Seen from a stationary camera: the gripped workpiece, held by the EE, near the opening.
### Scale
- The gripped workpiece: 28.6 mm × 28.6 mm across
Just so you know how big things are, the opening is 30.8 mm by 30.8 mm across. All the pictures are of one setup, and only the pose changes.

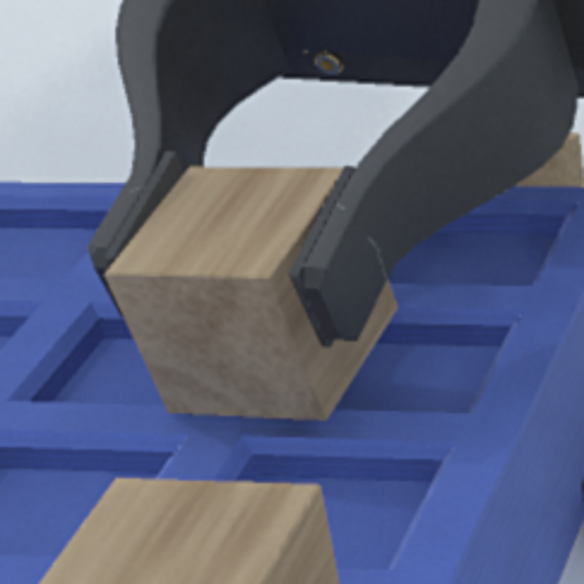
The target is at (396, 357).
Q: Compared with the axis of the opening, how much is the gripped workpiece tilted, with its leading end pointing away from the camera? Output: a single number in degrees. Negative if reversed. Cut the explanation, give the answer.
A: 6.7
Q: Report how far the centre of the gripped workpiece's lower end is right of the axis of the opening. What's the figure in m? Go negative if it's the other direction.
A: -0.018
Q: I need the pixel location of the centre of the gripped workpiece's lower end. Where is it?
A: (285, 360)

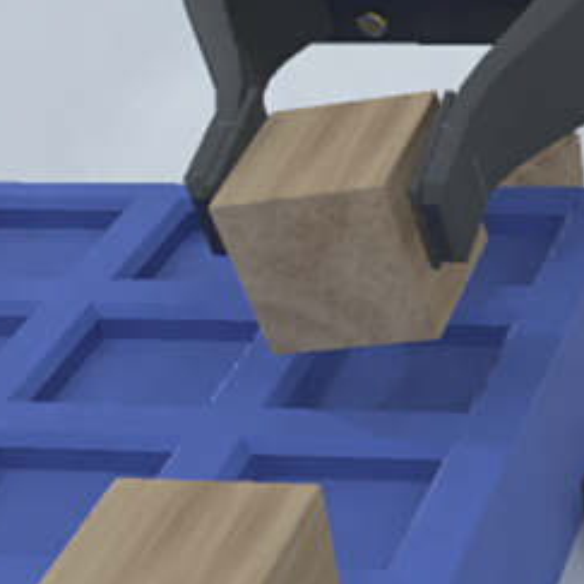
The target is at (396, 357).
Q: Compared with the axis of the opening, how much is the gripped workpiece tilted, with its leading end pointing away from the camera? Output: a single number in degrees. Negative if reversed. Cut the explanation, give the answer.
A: 2.9
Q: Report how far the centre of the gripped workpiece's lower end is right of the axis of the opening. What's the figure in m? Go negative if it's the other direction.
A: -0.001
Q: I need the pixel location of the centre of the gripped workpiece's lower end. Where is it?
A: (382, 296)

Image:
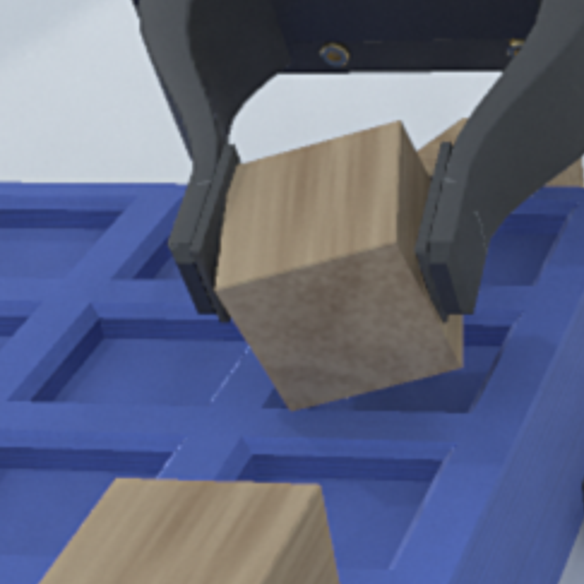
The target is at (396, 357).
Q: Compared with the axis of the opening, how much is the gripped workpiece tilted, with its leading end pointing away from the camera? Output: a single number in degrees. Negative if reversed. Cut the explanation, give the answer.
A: 13.9
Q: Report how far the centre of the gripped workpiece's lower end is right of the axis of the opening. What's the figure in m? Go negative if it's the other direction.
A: -0.002
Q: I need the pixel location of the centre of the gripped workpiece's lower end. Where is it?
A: (379, 328)

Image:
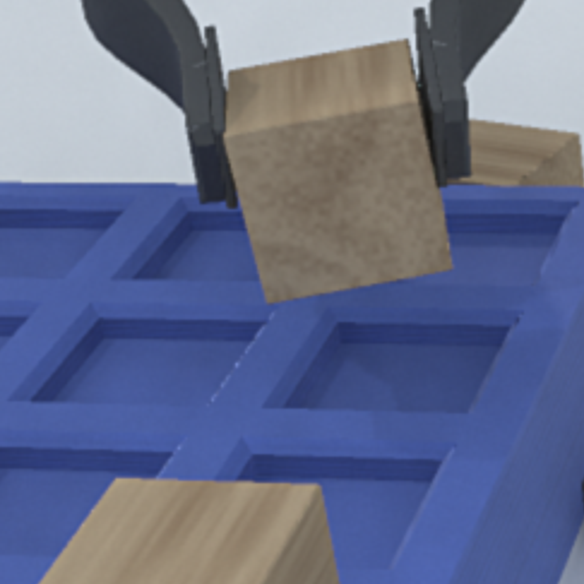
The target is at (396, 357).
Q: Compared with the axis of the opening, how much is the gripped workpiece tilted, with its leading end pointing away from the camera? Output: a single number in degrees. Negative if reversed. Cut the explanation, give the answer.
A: -1.5
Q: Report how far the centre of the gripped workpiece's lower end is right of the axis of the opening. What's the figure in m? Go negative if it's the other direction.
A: -0.003
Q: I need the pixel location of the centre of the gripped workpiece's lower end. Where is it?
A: (358, 250)

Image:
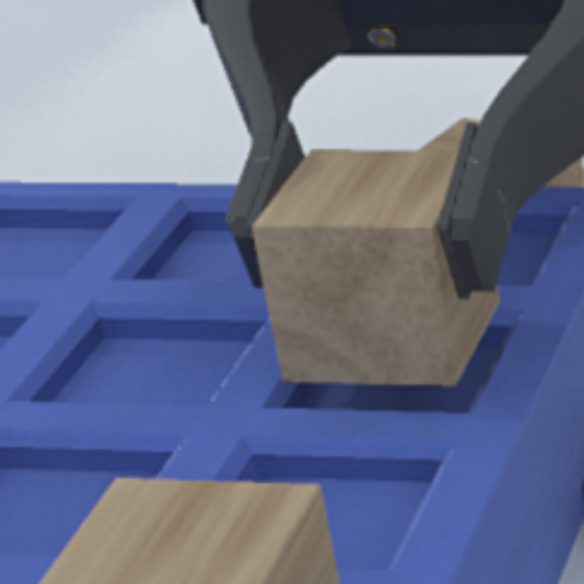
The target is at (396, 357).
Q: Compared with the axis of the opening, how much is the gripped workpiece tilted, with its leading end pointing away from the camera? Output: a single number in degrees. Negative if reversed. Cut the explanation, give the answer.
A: 0.0
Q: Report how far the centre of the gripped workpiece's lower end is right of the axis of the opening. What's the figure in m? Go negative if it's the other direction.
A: 0.000
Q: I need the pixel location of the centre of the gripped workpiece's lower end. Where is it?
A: (394, 341)

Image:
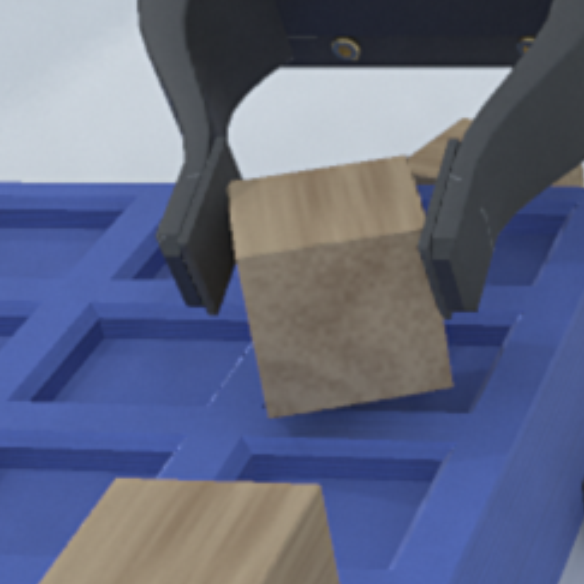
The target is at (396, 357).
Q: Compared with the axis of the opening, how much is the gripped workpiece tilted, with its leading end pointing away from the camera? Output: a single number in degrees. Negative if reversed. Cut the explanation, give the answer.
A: 0.0
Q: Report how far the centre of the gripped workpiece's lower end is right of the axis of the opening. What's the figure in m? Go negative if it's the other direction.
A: -0.007
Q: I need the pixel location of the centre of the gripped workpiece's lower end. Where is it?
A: (352, 362)

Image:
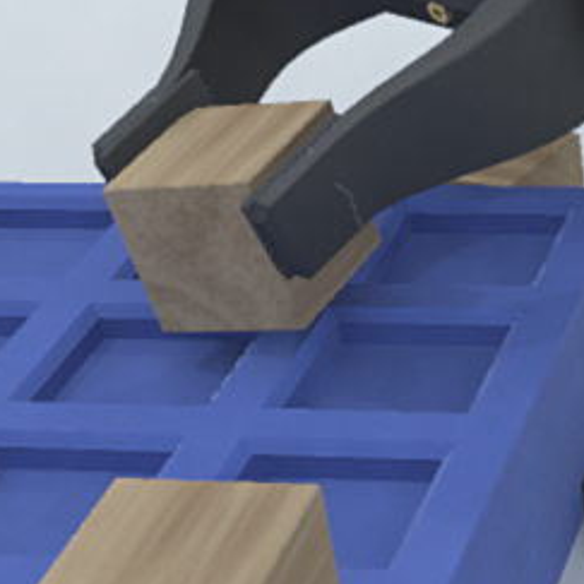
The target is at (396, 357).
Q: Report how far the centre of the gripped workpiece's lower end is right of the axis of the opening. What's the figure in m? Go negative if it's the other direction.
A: -0.018
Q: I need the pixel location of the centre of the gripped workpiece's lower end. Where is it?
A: (274, 287)

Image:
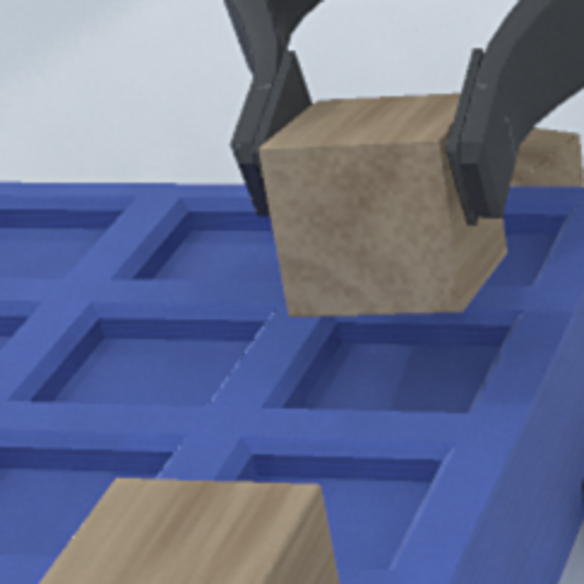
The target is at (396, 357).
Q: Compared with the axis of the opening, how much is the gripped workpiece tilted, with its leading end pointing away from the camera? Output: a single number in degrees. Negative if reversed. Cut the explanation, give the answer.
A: -8.1
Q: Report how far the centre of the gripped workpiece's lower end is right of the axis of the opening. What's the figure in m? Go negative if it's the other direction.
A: 0.003
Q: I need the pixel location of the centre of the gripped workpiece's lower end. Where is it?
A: (401, 285)
